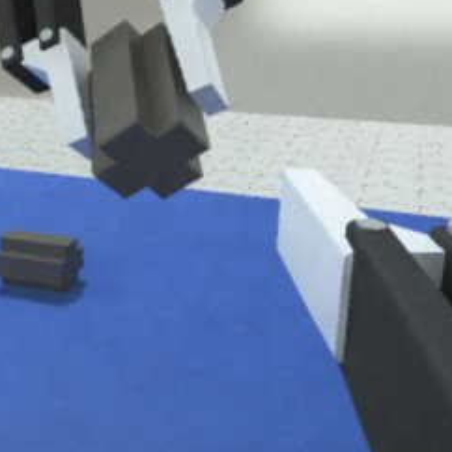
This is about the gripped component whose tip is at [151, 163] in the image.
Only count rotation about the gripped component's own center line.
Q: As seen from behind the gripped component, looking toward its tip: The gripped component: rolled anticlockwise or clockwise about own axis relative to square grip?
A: Clockwise

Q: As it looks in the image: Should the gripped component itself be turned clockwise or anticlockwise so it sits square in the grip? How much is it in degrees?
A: Clockwise, 12°

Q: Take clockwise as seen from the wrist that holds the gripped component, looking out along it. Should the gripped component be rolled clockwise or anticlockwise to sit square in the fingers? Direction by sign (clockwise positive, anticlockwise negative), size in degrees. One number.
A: -12
